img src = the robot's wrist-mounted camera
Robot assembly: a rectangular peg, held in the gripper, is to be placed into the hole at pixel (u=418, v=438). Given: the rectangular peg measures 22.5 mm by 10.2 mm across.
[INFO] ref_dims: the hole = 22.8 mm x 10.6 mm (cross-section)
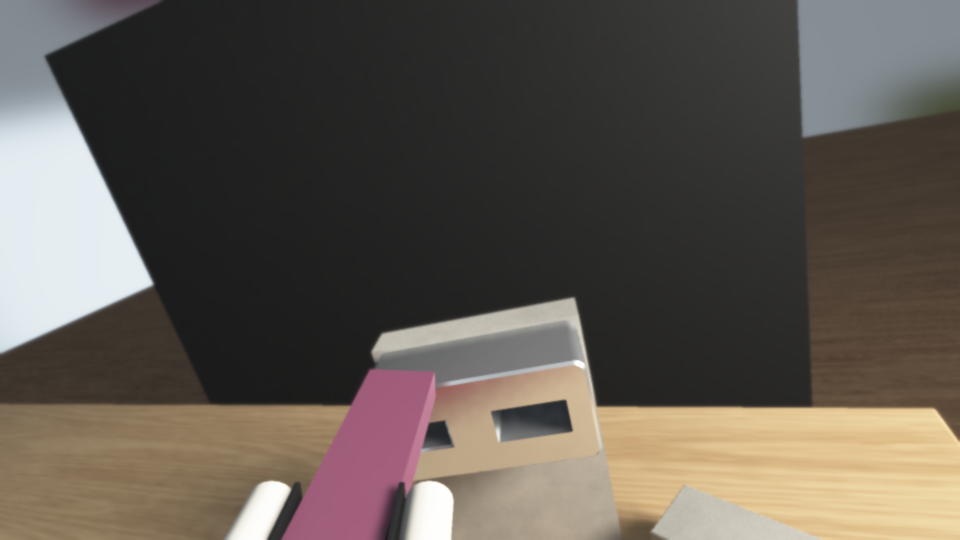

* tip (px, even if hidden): [403, 382]
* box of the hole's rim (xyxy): [385, 422, 451, 454]
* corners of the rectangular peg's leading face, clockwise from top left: [372, 369], [433, 372], [434, 394], [374, 391]
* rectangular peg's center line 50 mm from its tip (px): [361, 491]
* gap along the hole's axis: 2.1 mm
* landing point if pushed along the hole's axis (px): [404, 379]

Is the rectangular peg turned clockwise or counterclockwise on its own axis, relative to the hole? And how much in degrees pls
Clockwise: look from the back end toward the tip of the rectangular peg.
clockwise, 14°

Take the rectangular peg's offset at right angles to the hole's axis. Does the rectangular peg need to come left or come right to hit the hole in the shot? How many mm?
Right, 11.8 mm

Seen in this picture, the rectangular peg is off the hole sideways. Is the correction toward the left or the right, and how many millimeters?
Toward the right, 11.8 mm

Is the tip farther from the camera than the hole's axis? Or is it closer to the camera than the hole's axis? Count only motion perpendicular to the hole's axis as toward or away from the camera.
closer

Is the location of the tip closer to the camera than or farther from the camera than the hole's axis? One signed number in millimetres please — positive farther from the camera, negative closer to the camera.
-22.5

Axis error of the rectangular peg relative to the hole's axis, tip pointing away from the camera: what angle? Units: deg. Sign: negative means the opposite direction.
-1

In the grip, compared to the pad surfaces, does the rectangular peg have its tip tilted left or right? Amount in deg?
right, 4°
